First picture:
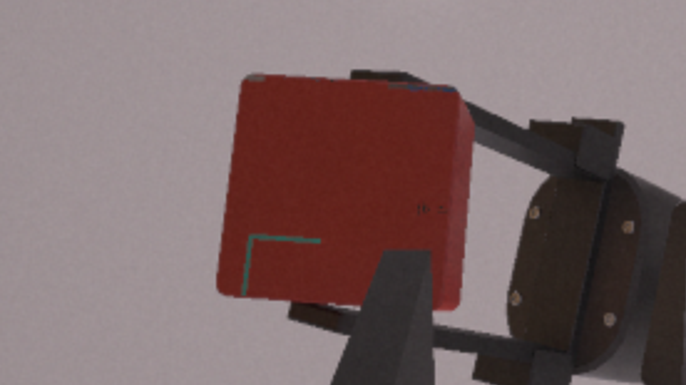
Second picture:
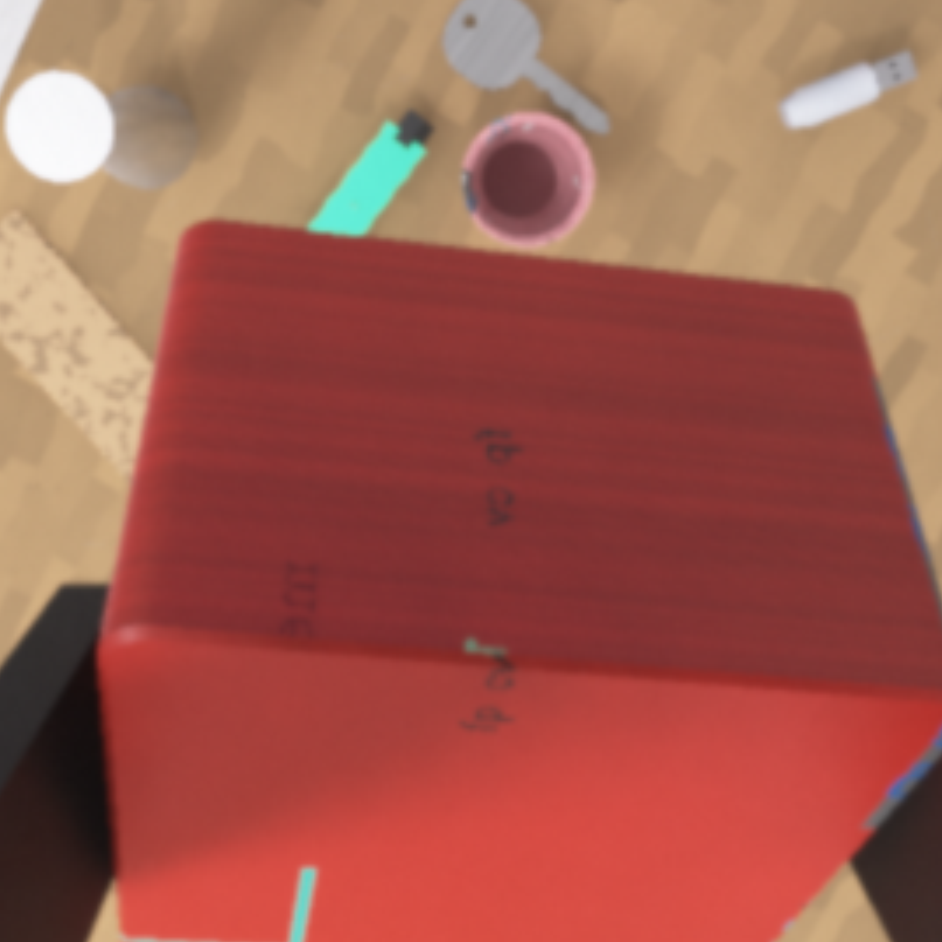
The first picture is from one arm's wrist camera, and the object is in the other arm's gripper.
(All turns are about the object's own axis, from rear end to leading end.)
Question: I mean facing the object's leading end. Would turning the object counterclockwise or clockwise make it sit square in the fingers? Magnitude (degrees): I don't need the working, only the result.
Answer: 8° clockwise
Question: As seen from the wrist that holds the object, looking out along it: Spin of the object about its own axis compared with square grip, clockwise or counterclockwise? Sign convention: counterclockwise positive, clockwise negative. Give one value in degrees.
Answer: -8
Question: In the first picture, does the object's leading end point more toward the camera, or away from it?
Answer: Toward
